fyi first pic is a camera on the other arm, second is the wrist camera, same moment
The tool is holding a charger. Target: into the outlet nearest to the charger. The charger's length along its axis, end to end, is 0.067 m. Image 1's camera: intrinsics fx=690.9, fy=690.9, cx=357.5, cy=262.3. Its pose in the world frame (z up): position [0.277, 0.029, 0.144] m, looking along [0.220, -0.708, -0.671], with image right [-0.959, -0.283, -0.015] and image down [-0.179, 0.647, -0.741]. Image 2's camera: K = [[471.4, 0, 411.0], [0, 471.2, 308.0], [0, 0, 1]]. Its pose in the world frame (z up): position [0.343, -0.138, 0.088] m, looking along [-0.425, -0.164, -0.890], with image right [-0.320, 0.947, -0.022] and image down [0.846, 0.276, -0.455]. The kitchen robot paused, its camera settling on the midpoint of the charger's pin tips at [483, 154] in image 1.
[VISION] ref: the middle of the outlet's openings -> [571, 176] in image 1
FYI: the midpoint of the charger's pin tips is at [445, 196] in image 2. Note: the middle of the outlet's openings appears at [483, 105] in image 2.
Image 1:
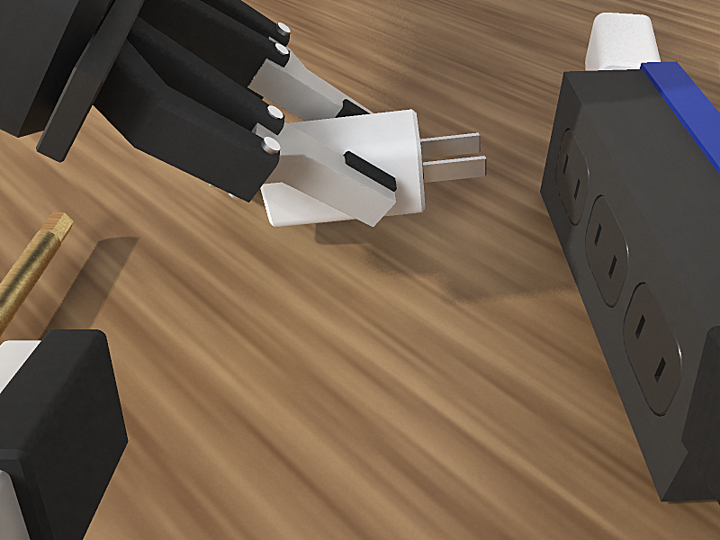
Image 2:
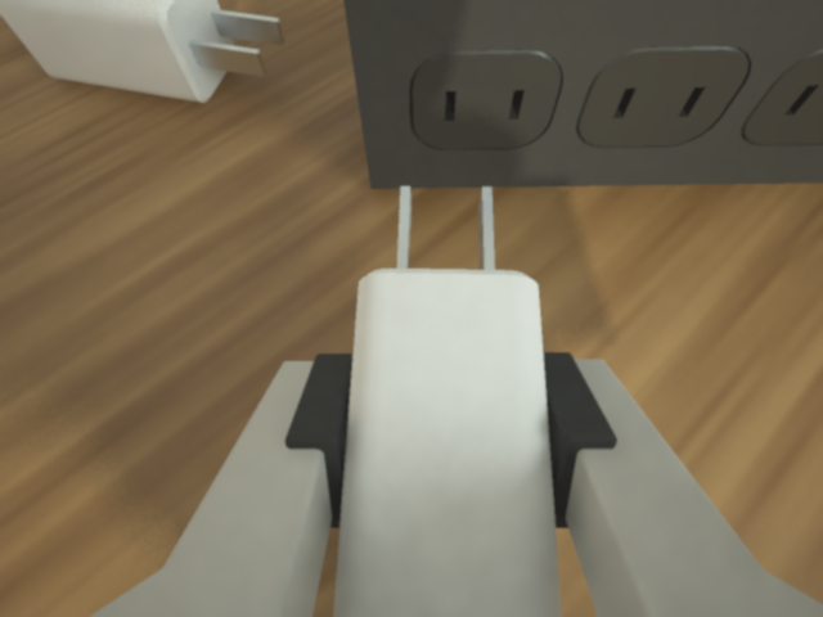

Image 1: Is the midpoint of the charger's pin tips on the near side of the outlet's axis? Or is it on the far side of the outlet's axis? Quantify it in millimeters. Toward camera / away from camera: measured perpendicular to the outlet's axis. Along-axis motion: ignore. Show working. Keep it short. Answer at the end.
Image 1: tip at [483, 154], outlet at [571, 176]
Image 2: tip at [445, 196], outlet at [483, 105]
Let g be the gap along the axis, d the offset away from image 1's camera, and s the offset downward in image 1
s ≈ -7.6 mm
In image 1 it looks 25.4 mm out along the axis: 0.95 g + 0.31 d + 0.01 s = 25.4
In image 2 it looks -7.4 mm across the axis (right is positive): -0.92 d + 0.4 s = -7.4
Solving: g = 25.3 mm, d = 4.7 mm
So: 4.7 mm to the far side

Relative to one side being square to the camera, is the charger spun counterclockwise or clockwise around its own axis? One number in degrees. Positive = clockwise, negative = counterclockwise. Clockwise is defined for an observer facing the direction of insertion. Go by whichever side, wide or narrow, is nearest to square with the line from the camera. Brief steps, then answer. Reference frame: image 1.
Across its tip, its midline runs from [483, 145] to [483, 162]
Square to the camera, that would run from [482, 143] to [483, 164]
So it's rolled about 34° clockwise
So: 34

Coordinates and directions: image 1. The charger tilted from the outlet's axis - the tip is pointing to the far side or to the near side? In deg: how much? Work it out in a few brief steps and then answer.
If it were straight, the charger would be seen about 79° from end-on
It's seen about 83° from end-on
Its tail end leans 83 - 79 = 4° to the far side, so its tip points to the near side
So: 4° to the near side

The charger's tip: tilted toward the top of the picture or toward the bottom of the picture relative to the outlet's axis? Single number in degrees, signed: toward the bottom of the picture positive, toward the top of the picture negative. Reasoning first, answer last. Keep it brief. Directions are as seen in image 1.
Tip at [483, 154]
30 mm back along its center line: [384, 164]
If it were straight, that would be at [383, 157]
The difference has a component of 7.1 px toward the bottom of the picture
At about 3.34 px/mm, that's 7.1 / 3.34 = 2.1 mm
Its tail end leans asin(2.1 / 30) = 4° that way, so its tip points toward the top of the picture
So: -4

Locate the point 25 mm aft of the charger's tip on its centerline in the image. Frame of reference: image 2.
[444, 344]

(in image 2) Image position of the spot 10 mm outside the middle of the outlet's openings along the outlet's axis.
[486, 143]

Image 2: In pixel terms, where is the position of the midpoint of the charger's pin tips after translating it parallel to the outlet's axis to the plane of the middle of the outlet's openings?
[441, 90]

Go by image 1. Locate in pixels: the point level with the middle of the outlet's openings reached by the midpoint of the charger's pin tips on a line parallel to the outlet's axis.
[566, 151]

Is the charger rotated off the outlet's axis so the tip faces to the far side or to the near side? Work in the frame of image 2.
near side

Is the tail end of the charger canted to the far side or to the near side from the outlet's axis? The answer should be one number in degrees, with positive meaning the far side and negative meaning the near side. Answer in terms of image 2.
6
